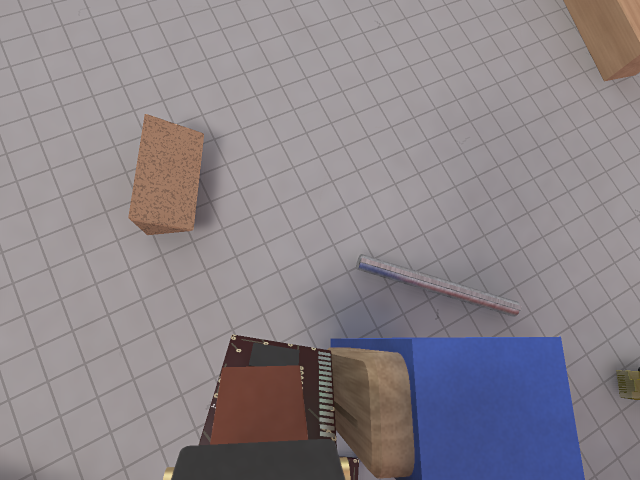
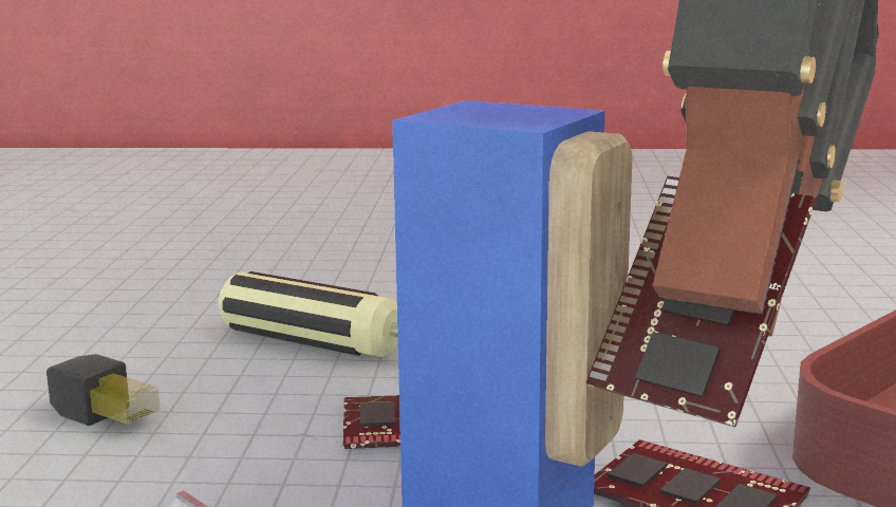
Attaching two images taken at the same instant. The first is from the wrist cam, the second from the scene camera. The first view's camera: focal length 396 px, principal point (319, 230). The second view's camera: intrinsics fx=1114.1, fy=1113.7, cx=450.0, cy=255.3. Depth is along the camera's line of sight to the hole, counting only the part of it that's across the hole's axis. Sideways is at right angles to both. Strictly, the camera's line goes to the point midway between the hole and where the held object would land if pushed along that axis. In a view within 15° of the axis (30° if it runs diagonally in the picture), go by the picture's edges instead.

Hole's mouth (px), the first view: (338, 408)
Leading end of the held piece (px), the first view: (334, 413)
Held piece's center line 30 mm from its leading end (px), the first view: (215, 395)
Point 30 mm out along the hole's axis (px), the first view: (226, 412)
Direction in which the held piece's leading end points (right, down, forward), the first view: [0.98, 0.19, 0.09]
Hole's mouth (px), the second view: (615, 314)
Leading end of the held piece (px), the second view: (628, 278)
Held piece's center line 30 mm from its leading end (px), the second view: (773, 308)
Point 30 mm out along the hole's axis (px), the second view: (766, 339)
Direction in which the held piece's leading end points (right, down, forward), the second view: [-0.77, -0.17, 0.62]
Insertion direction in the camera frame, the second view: [-0.87, -0.13, 0.48]
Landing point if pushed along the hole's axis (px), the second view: (616, 276)
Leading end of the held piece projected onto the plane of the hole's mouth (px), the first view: (344, 412)

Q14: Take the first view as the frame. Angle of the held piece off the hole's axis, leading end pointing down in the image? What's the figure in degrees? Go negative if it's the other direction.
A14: 10

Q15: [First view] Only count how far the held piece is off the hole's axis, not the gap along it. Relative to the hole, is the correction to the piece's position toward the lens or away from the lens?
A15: Away from the lens

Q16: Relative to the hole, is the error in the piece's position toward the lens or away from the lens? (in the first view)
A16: Toward the lens

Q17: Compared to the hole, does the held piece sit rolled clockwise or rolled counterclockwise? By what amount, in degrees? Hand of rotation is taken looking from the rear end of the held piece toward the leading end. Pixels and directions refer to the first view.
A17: Clockwise, 39°

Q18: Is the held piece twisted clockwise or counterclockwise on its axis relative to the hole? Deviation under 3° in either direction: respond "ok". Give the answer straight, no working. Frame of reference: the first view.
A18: Clockwise

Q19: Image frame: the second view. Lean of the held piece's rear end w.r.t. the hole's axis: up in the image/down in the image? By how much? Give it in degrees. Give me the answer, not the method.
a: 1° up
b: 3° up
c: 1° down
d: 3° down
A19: d

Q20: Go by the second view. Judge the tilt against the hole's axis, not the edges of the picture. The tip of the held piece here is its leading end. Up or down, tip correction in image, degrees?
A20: Down 3°
